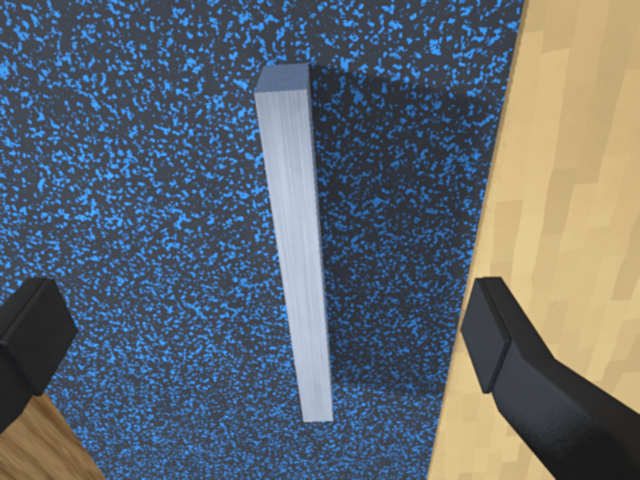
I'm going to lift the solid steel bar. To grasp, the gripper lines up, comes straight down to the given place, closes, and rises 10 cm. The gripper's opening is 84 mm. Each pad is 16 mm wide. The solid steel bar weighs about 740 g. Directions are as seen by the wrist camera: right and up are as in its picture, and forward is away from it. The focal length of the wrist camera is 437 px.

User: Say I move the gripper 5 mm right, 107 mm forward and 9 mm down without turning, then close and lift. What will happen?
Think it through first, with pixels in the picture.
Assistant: Open fingertips: (215, 290) and (399, 290)
Their height above the table: 22 mm
Way in: clear.
The fingers overlap it by 9 mm from their tips.
Width at the pads: 17 mm
Once gripped, the pads press on it head-on.
Weight: about 740 g
Center of mass: (305, 279), 1 mm horizontally from the middle of where it's gripped
The pads can hold that.
Answer: It's held firmly, and lifts cleanly.
